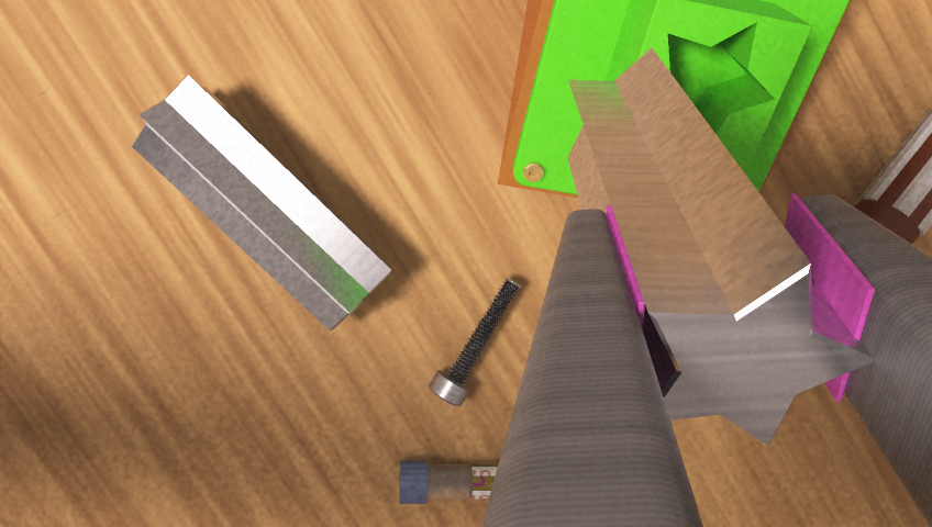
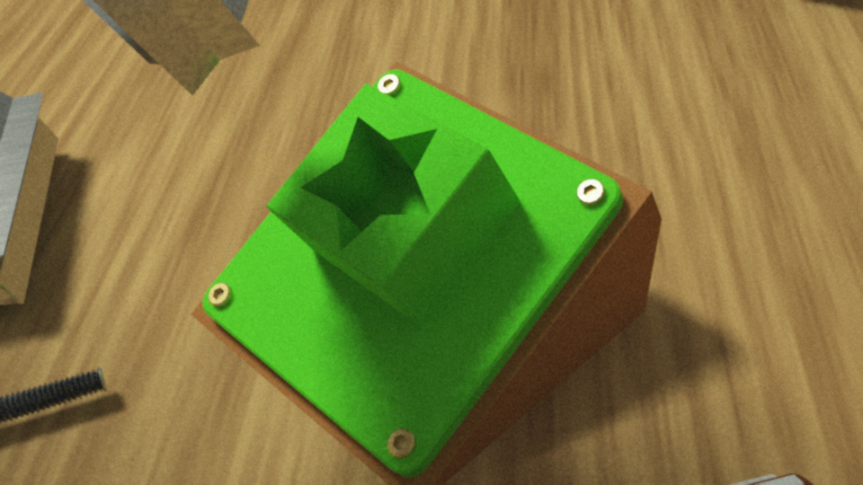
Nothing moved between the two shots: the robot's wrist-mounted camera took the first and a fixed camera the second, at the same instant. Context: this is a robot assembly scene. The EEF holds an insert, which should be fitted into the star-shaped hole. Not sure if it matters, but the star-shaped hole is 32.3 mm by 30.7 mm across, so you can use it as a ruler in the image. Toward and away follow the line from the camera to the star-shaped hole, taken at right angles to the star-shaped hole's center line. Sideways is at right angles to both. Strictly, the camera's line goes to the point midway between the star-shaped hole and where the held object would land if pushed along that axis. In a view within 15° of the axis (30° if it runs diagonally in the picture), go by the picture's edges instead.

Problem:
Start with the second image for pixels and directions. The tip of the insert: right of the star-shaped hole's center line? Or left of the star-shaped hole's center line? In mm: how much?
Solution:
left, 5.9 mm

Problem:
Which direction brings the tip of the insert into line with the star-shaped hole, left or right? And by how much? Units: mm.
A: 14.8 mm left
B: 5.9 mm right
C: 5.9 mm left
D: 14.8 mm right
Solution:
B

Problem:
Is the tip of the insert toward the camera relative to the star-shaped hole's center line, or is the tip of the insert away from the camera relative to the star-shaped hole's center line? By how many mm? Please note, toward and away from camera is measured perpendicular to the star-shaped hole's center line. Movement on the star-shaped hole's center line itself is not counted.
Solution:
away, 26.9 mm

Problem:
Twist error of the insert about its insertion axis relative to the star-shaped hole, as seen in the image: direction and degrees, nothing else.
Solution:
counterclockwise 15°

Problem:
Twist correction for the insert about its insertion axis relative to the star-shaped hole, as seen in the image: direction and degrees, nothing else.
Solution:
clockwise 15°

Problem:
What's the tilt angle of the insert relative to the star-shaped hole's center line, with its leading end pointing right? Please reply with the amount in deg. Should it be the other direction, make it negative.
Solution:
+1
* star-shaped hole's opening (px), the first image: (708, 86)
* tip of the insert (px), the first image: (624, 115)
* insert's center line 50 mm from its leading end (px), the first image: (692, 254)
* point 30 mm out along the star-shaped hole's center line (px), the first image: (753, 136)
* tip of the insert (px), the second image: (209, 38)
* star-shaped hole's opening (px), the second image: (372, 178)
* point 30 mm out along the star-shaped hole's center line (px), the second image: (304, 98)
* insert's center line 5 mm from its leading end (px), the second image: (194, 22)
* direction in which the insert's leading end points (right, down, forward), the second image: [0.38, 0.43, 0.82]
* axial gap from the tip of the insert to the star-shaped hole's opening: 32.1 mm
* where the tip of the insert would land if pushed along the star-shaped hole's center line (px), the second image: (289, 126)
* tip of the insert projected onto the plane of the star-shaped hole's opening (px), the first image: (596, 63)
